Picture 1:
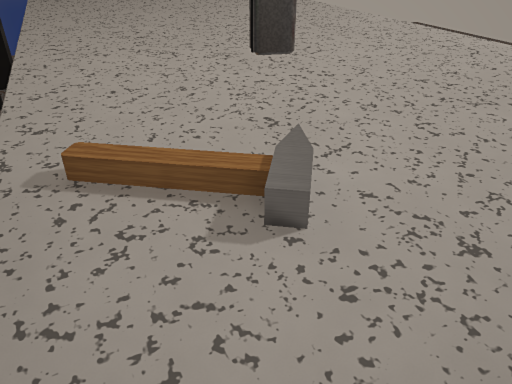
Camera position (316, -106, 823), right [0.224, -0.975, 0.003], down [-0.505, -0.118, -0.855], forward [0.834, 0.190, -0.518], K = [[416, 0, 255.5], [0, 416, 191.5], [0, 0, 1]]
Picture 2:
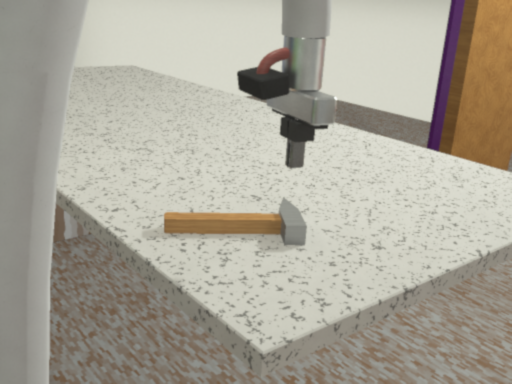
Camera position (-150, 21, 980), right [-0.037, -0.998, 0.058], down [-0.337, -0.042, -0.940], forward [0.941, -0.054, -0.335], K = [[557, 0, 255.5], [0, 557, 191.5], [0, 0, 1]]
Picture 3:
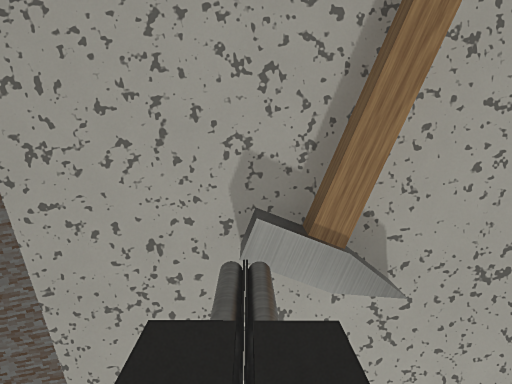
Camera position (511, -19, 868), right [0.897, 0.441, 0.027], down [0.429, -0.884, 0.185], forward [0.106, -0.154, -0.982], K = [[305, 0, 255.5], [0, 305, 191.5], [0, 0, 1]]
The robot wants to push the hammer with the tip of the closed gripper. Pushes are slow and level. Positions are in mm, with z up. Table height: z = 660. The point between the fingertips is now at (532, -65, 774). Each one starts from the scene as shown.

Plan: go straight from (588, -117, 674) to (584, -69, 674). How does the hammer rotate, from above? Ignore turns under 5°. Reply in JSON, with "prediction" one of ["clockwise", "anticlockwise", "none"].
{"prediction": "none"}

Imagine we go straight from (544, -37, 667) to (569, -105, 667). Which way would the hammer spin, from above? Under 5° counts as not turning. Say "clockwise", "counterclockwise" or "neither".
counterclockwise

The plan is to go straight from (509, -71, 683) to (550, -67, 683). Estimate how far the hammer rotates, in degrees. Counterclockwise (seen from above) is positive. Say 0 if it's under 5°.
0

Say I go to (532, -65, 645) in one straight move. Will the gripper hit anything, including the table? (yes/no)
yes

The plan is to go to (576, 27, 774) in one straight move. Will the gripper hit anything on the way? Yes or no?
No
